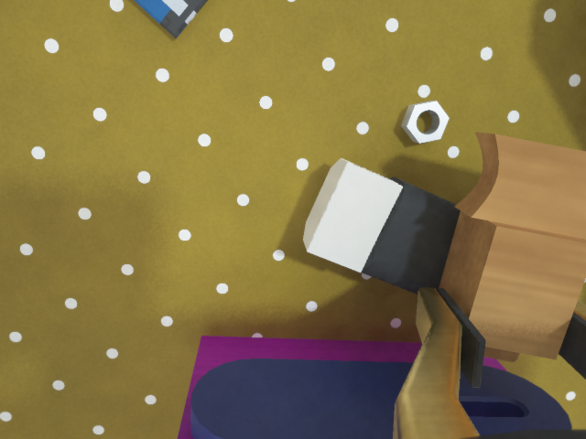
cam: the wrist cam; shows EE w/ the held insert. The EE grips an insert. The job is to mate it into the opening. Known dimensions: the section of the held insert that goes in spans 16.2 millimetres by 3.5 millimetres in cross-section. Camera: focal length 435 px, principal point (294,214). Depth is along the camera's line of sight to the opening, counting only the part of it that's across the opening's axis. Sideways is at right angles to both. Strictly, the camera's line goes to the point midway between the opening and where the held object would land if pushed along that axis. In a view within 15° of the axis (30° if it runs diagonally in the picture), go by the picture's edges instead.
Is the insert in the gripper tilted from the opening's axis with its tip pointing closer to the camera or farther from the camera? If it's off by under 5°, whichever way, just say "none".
none
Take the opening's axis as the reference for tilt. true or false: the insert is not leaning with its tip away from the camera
true
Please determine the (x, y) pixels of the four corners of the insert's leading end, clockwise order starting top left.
(447,343), (510,355), (517,363), (451,350)
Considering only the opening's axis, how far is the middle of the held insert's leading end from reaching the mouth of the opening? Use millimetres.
8.4 mm
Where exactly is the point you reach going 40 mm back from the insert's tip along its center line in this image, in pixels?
(535,184)
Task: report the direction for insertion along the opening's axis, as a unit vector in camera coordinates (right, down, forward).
[-0.08, 0.97, 0.24]
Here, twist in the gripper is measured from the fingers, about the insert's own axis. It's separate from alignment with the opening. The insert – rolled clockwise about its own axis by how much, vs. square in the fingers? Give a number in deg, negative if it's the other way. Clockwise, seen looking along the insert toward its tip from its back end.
2
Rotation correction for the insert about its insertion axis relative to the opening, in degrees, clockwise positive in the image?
-7
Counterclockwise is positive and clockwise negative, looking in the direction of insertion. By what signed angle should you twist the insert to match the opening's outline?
+7°
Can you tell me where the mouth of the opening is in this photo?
(484,406)
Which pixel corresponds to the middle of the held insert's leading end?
(481,353)
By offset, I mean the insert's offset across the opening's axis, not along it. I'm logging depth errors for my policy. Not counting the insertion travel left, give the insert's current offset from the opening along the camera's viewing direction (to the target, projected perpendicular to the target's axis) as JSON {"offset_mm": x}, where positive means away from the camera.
{"offset_mm": 7.2}
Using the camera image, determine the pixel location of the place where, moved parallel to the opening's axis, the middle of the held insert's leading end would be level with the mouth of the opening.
(475,384)
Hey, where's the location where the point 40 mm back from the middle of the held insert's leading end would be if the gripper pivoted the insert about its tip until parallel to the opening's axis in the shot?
(517,182)
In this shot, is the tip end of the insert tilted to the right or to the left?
It's tilted to the left.
